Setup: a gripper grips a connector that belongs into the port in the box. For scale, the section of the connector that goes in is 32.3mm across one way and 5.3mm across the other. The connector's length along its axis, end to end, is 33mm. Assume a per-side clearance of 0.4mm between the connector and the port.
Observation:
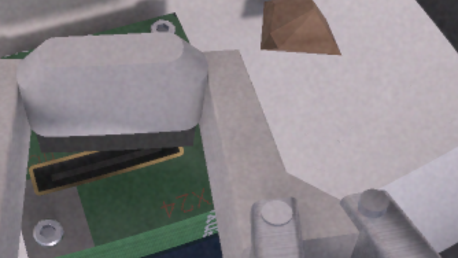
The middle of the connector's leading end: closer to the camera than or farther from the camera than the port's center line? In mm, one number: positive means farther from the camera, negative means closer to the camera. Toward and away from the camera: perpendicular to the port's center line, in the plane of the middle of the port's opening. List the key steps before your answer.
Leading end at x=116, y=139, port at x=106, y=161
Gap along the axis ≈ 9.1 mm
Pushed straight in, it lands at x=117, y=158
Its miss has a component of 1.7 px farther from the camera
Scale that way ≈ 3.91 px/mm
Offset = 1.7 / 3.91 = 0.4 mm
Answer: 0.4
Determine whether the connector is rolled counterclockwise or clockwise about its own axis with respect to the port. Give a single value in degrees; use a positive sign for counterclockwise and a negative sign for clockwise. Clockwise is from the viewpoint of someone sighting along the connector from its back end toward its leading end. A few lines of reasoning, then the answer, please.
Across its leading end, its midline runs from x=41, y=142 to x=191, y=135
Matched to the port, that would run from x=43, y=159 to x=187, y=119
So it's rolled about 15° clockwise
Answer: -15
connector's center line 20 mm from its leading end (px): x=113, y=89
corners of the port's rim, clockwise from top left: x=32, y=169, x=171, y=130, x=180, y=152, x=38, y=192
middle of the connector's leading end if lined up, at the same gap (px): x=104, y=142
